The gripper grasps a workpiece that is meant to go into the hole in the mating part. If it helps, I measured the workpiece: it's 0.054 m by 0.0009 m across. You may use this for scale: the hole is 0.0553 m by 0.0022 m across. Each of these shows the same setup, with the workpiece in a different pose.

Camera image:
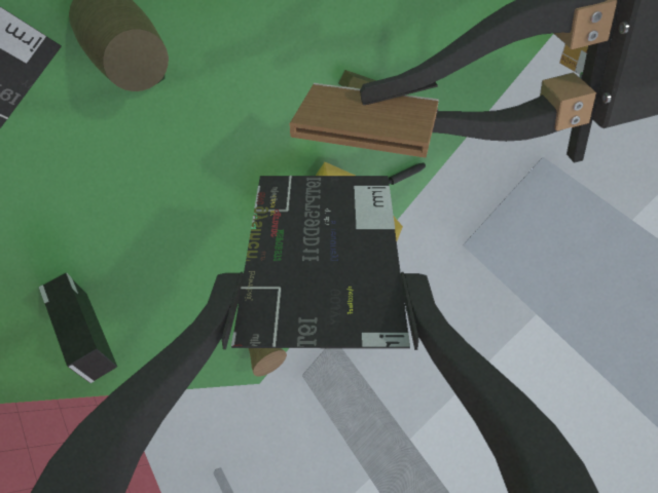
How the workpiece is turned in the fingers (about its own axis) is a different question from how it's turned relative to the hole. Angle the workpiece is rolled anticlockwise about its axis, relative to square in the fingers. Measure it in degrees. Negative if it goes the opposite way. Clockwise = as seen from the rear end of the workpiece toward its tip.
0

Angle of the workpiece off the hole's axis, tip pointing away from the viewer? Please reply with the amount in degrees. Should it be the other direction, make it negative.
6

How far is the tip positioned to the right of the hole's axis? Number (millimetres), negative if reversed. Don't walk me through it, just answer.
-7

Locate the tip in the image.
(323, 176)

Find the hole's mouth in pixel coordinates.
(356, 139)

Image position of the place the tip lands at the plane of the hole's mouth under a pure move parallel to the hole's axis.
(334, 152)

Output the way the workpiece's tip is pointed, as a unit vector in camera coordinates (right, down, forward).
[0.00, -0.70, 0.71]

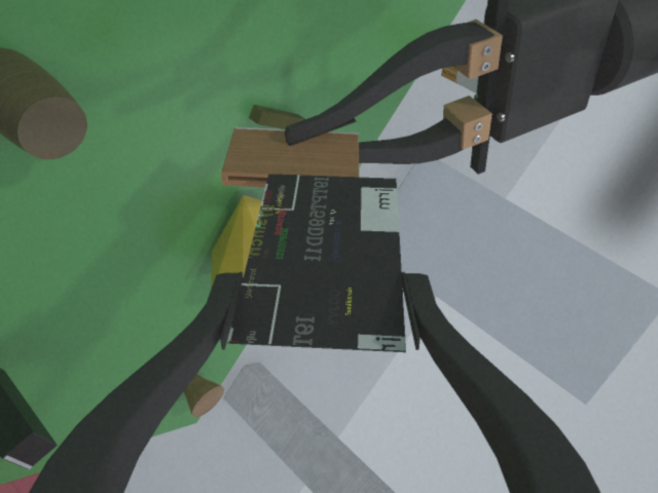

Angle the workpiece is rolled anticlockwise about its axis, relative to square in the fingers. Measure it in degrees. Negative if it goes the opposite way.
0

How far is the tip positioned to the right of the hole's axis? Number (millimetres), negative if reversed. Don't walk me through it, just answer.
18

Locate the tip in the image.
(332, 176)

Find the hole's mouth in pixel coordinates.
(290, 182)

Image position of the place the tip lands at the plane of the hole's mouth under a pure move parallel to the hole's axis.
(332, 168)

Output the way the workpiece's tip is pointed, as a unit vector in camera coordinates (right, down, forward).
[0.06, -0.70, 0.71]

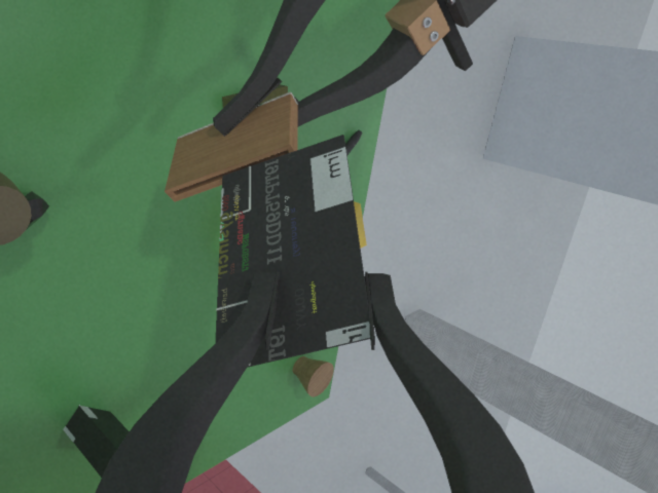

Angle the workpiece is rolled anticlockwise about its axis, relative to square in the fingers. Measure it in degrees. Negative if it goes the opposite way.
21

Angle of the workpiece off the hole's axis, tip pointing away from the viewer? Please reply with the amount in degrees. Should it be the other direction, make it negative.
-5

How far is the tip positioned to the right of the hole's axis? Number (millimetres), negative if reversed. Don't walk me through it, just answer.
21

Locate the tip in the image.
(281, 156)

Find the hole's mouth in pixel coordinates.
(229, 174)

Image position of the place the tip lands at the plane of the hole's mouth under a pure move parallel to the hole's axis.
(281, 154)

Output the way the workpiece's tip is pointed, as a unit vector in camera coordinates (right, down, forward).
[-0.08, -0.83, 0.56]

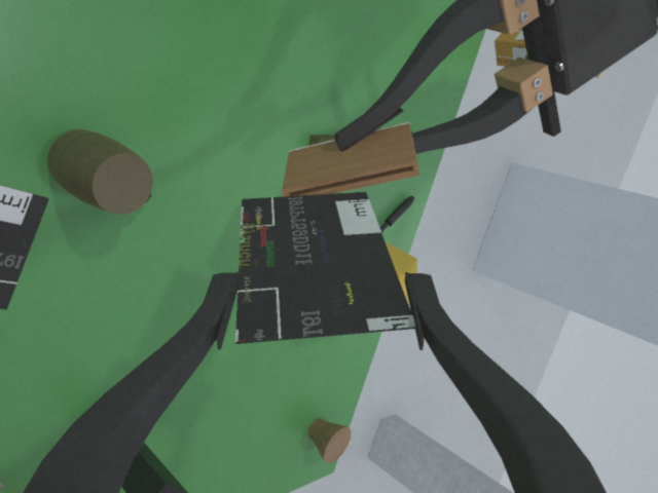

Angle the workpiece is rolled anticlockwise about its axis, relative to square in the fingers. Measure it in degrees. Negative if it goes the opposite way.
0

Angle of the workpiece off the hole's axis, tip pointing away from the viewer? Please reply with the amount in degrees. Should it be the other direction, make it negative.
5

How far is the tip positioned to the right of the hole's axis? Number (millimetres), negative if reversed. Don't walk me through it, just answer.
-19

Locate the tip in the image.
(304, 196)

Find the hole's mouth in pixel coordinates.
(349, 182)

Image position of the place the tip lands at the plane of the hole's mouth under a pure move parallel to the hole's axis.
(305, 189)

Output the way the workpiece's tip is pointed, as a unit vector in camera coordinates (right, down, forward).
[-0.12, -0.56, 0.82]

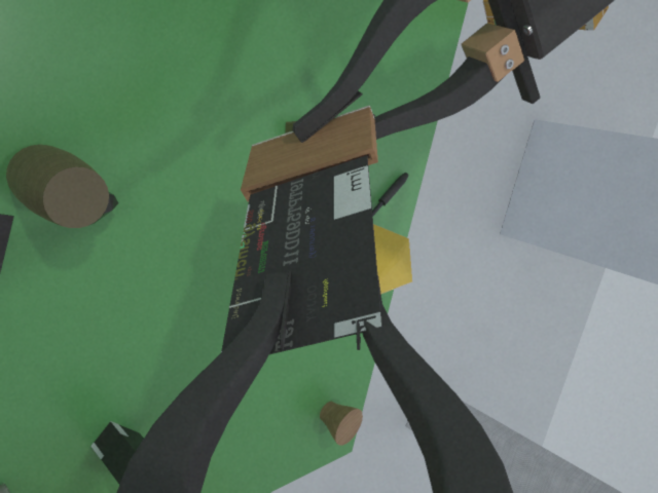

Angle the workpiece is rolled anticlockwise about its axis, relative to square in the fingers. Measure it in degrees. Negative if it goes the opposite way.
22

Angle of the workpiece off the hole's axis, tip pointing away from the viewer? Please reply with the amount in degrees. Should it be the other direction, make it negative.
-2

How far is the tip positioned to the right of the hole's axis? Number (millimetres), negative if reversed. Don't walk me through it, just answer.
0

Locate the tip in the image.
(306, 176)

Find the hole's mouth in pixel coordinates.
(307, 176)

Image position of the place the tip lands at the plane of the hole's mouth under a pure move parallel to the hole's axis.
(306, 175)

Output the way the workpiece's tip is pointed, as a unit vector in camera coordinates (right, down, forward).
[0.00, -0.70, 0.71]

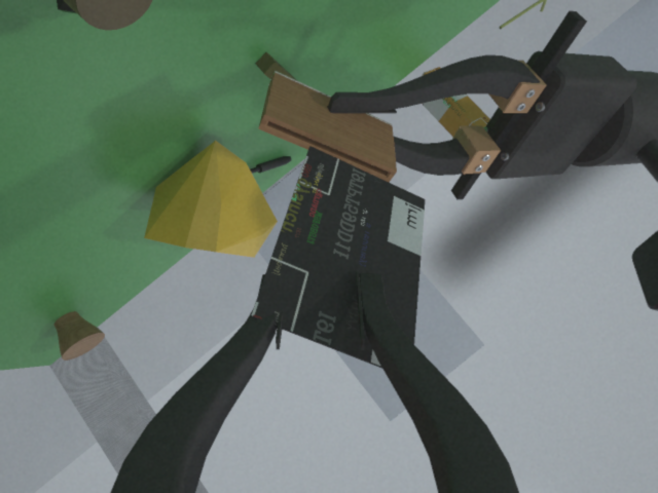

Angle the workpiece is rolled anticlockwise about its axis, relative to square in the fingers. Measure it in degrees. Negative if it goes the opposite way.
-23

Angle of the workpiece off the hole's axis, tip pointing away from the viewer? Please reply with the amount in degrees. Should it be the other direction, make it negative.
-1

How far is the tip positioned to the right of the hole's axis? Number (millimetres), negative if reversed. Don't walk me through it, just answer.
16

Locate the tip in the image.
(368, 173)

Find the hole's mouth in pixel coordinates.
(329, 150)

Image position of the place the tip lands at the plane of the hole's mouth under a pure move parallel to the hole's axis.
(368, 166)

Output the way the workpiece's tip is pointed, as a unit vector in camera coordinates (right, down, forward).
[0.18, -0.72, 0.67]
